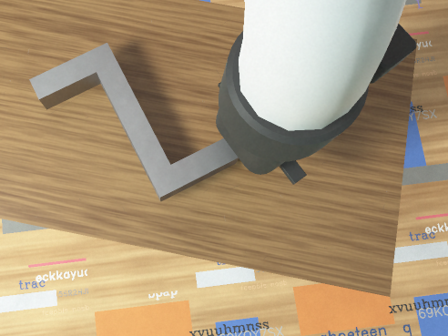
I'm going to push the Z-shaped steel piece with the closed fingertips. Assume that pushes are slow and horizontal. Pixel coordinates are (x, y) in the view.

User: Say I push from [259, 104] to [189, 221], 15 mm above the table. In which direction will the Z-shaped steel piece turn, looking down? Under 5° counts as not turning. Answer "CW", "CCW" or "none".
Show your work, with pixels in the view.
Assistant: In the view, it goes mostly down.
The center of mass is at [133, 122].
The push's line passes right of the center of mass.
Pushing down, right of the center of mass, turns it clockwise.
Answer: CW
